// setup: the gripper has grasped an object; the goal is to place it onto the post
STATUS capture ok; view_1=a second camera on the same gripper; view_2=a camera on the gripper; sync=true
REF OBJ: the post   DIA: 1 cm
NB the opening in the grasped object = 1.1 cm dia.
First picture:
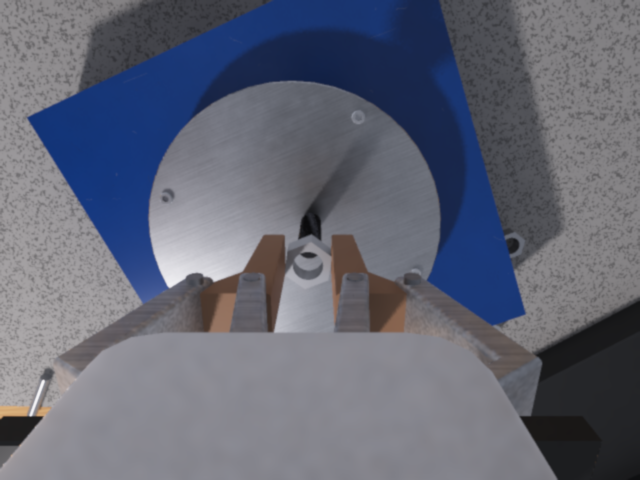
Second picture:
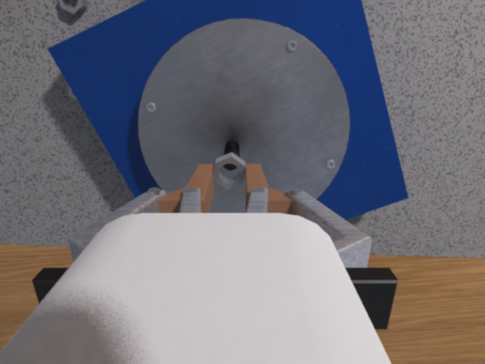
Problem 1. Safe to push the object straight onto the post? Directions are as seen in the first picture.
Yes. It's lined up and straight, so guide it straight on.
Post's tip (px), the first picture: (309, 247)
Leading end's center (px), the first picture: (308, 257)
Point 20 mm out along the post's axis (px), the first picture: (307, 267)
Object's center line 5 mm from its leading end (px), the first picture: (308, 262)
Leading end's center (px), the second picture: (229, 168)
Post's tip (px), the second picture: (230, 162)
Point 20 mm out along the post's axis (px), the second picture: (229, 175)
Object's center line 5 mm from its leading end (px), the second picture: (229, 171)
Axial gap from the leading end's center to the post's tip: 9.6 mm
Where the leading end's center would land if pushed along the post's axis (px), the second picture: (230, 162)
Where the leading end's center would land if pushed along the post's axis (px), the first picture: (309, 248)
